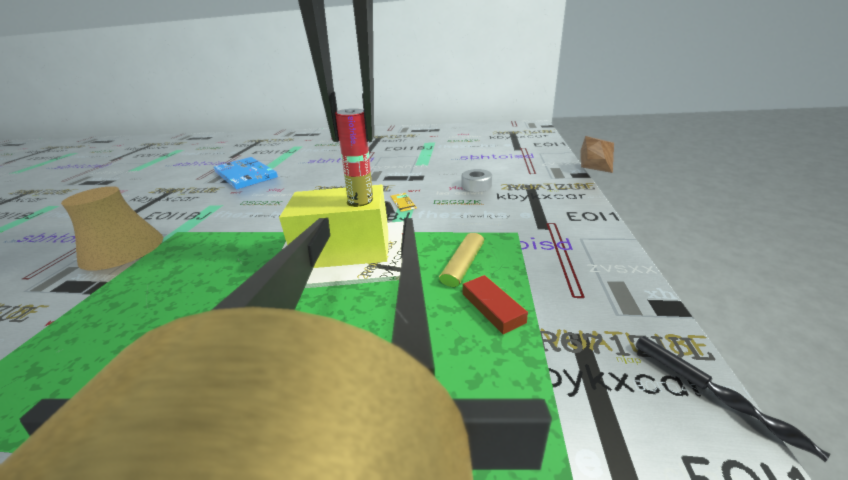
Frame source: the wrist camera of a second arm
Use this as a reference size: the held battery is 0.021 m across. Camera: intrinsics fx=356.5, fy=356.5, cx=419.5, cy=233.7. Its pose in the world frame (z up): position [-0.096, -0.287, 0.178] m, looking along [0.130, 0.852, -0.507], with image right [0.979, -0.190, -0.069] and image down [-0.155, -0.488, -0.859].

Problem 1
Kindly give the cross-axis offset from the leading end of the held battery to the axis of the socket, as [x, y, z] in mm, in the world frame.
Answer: [-1.0, 0.7, 0.0]
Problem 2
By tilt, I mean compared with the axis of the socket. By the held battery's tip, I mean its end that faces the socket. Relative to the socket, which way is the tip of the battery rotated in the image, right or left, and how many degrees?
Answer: Left, 3 degrees
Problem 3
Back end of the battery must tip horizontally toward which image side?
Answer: Left
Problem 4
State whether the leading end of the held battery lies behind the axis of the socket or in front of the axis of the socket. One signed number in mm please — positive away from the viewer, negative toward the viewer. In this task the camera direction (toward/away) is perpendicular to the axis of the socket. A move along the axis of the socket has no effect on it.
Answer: -0.7
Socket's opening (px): (359, 201)
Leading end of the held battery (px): (360, 199)
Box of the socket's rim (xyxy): [346, 195, 372, 206]
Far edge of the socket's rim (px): (358, 195)
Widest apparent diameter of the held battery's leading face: 26 px
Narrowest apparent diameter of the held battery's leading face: 11 px
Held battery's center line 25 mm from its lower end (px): (357, 170)
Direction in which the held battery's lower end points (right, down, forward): [0.02, 0.85, 0.53]
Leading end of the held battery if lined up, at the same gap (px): (359, 199)
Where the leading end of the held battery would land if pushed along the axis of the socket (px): (360, 201)
